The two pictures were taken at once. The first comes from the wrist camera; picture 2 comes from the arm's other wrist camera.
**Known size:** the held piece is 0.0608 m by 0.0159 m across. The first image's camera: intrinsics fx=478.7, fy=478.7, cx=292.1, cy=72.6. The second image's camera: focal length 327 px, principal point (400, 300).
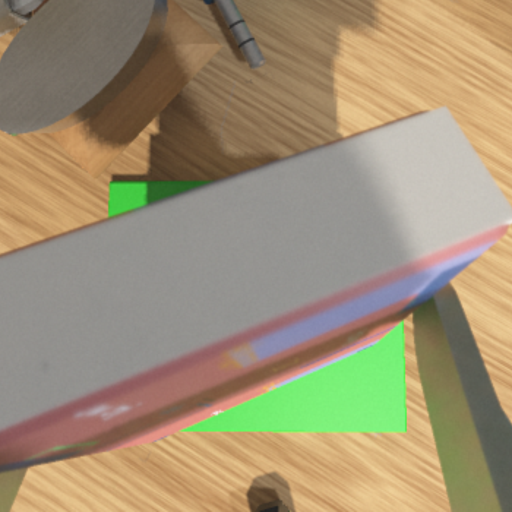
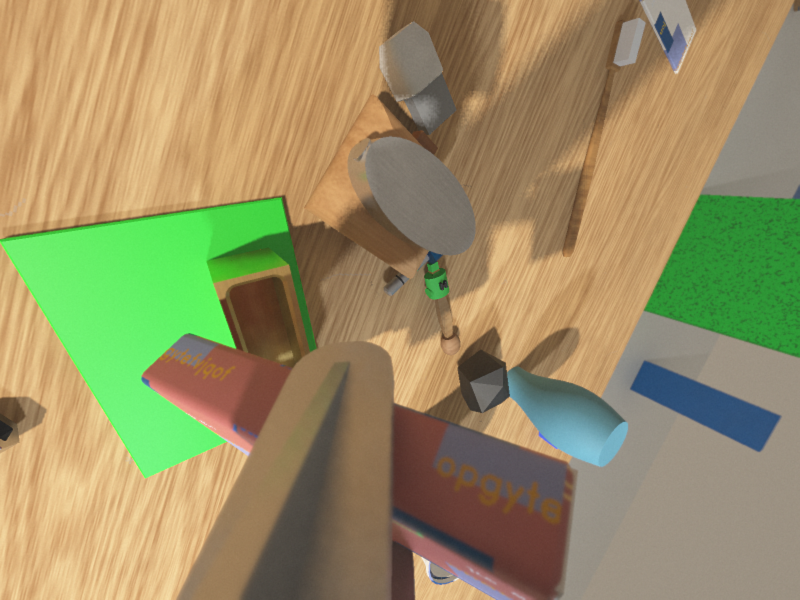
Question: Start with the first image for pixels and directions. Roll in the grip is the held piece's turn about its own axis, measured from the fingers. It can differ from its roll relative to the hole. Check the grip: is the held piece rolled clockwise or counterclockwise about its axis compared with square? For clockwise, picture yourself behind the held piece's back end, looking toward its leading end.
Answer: counterclockwise
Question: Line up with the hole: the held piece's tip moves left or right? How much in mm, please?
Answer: 8.8 mm left
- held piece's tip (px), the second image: (230, 408)
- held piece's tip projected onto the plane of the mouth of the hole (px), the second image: (227, 392)
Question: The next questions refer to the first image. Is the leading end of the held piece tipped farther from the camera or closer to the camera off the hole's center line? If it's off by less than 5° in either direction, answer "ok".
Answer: farther
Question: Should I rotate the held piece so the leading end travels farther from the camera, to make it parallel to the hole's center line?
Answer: no
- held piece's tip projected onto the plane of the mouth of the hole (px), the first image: (262, 340)
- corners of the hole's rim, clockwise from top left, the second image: (227, 289), (281, 275), (317, 415), (276, 434)
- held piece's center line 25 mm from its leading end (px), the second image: (285, 434)
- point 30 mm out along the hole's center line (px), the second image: (303, 408)
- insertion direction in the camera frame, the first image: [0.01, 0.12, 0.99]
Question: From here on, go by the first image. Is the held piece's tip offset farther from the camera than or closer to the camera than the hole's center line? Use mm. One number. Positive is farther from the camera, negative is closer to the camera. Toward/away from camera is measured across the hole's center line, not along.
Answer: 16.9
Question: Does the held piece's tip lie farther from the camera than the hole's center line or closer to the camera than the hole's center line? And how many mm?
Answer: 16.9 mm farther
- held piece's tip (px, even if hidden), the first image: (259, 356)
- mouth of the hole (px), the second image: (278, 361)
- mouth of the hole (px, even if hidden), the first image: (247, 270)
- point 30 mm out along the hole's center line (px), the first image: (233, 309)
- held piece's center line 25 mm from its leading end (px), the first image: (253, 345)
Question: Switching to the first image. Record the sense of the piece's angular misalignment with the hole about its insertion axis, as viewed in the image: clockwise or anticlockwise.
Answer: anticlockwise
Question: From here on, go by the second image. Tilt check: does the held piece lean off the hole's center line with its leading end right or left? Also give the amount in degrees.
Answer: 28° left
